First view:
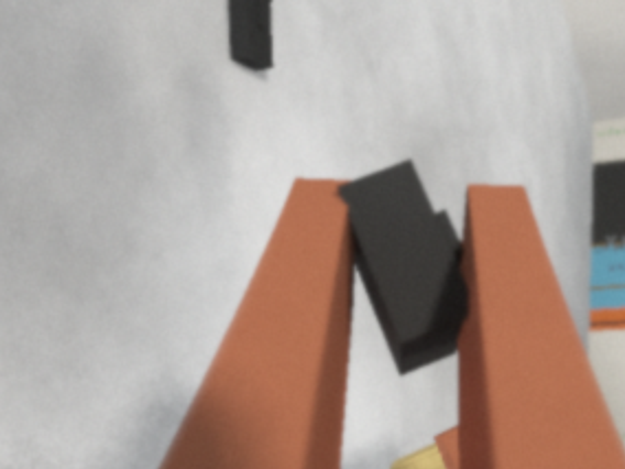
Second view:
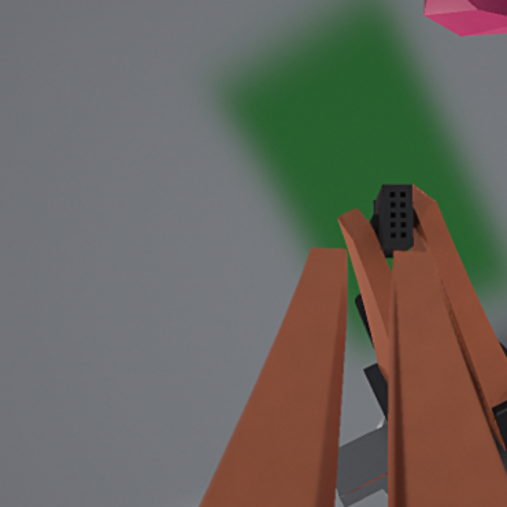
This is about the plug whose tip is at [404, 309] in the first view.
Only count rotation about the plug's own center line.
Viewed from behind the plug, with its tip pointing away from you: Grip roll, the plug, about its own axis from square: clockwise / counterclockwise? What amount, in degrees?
Counterclockwise, 24.1°
